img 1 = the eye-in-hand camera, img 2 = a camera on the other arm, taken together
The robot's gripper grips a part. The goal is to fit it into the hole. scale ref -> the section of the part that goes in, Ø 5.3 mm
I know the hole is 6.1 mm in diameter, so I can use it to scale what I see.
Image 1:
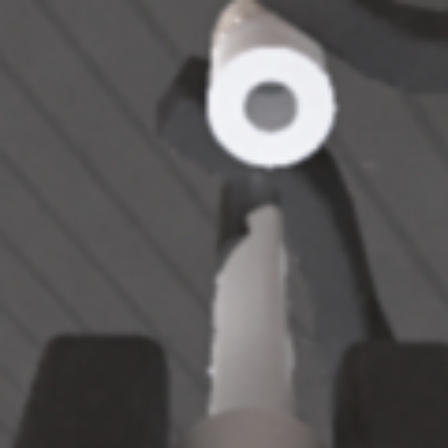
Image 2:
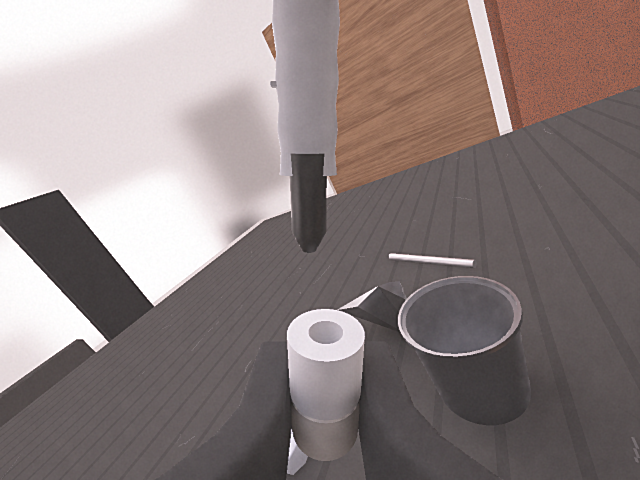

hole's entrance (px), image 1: (270, 107)
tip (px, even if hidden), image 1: (248, 182)
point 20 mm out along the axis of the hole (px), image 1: (276, 191)
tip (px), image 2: (309, 250)
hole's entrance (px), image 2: (325, 331)
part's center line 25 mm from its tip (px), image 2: (306, 67)
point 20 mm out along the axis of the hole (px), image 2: (326, 221)
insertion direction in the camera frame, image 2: [0.00, 0.93, 0.36]
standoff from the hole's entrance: 15 mm
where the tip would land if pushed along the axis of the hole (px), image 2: (310, 327)
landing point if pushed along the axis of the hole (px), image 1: (248, 121)
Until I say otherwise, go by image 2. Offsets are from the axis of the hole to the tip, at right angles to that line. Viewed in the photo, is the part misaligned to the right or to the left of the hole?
Left
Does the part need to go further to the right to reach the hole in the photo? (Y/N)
Y
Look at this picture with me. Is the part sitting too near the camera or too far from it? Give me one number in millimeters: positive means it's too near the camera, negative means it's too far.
-1 mm
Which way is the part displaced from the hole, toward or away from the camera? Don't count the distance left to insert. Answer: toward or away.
away
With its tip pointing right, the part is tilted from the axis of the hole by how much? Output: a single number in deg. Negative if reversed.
0.0
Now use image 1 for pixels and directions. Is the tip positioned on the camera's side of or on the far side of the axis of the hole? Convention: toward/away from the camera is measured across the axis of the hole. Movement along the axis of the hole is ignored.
far side
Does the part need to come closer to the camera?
Yes.
